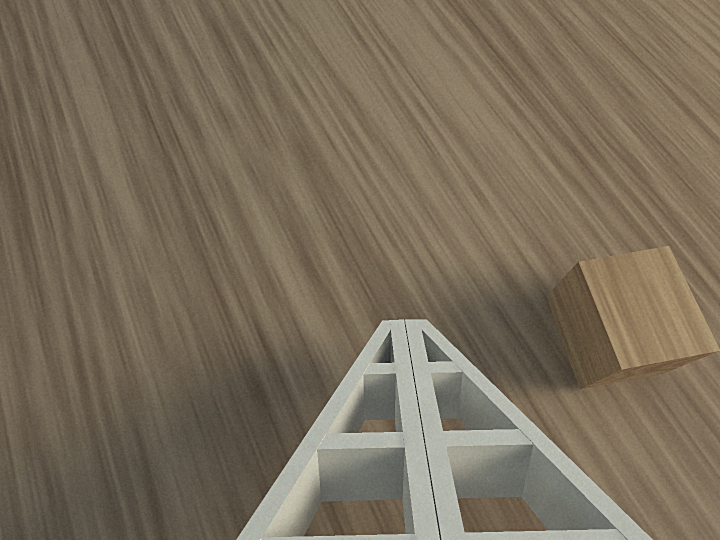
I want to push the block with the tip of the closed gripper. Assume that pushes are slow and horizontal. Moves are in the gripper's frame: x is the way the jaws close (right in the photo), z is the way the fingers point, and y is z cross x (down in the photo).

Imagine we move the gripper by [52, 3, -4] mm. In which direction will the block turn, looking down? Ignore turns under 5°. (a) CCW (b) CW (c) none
a

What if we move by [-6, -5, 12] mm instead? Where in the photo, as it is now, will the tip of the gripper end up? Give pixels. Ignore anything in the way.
[376, 295]

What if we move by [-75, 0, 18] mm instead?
[107, 303]

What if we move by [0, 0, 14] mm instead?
[398, 307]
